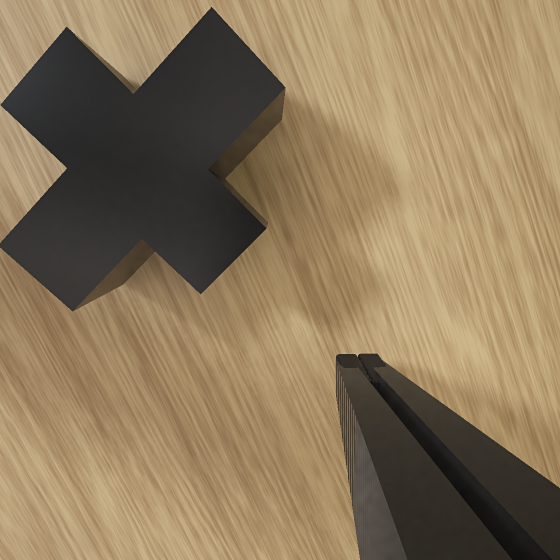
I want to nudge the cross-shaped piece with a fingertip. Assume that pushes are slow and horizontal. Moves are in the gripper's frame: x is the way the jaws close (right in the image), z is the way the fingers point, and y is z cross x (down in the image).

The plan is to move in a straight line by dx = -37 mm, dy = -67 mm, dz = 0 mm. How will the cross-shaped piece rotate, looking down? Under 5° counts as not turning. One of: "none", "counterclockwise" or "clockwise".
counterclockwise
